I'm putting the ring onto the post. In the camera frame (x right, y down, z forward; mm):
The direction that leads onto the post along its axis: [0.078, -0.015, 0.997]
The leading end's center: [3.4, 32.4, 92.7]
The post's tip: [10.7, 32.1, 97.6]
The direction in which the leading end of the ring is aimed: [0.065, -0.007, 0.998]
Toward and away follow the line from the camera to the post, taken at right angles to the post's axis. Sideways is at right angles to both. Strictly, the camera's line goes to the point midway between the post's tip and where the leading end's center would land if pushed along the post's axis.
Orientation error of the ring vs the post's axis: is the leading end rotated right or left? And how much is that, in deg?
1° left
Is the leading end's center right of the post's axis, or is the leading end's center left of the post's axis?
left
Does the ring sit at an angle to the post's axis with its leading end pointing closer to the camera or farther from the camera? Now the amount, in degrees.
1° farther
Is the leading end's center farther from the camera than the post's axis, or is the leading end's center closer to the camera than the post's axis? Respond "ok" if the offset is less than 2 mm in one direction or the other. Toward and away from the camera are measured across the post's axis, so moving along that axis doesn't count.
ok
